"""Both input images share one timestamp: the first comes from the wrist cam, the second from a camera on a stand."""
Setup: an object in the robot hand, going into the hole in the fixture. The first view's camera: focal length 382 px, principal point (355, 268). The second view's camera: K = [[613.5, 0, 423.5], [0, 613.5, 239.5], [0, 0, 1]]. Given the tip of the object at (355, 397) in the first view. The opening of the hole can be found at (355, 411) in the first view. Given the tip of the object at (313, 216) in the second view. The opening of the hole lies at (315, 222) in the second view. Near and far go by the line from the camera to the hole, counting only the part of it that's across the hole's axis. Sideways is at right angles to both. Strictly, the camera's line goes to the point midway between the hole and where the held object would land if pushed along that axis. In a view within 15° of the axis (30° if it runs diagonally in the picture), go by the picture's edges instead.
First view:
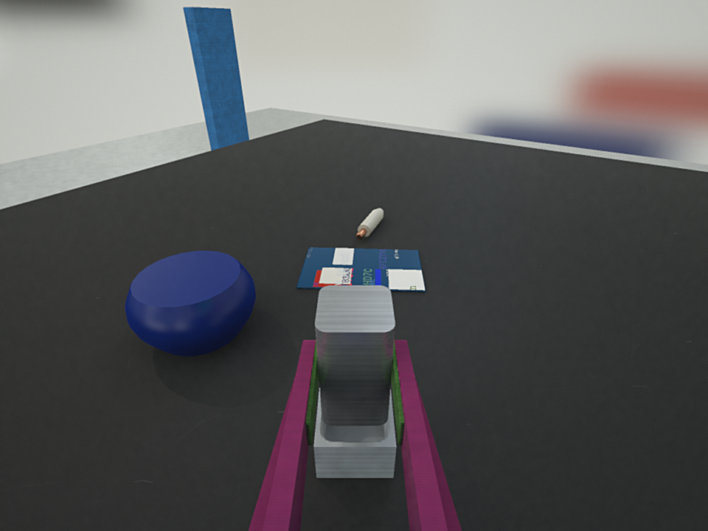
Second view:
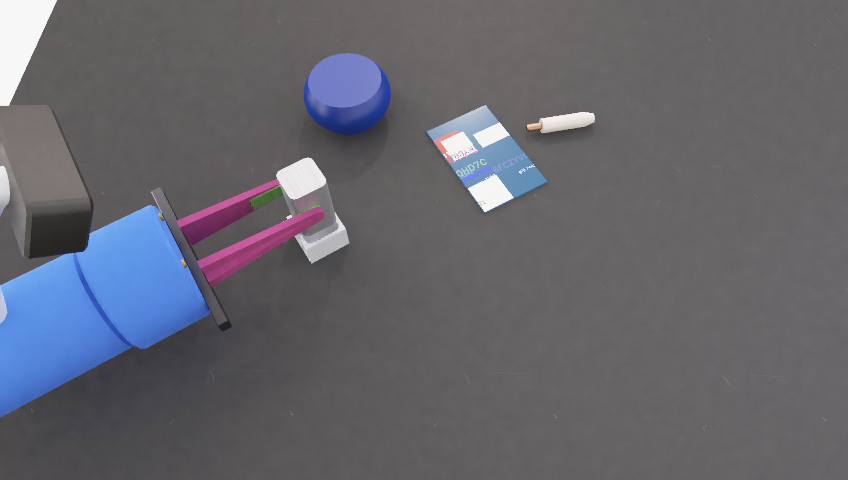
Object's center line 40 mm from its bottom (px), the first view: (355, 311)
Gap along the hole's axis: 7.9 mm
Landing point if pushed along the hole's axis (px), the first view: (355, 411)
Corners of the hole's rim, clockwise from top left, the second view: (291, 218), (323, 201), (340, 227), (307, 244)
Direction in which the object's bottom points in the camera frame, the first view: [0.00, 0.85, 0.53]
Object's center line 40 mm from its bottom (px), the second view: (301, 179)
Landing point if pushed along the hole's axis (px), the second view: (315, 222)
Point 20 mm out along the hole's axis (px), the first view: (355, 374)
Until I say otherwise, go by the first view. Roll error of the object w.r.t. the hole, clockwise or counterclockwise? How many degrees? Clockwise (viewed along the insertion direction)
0°
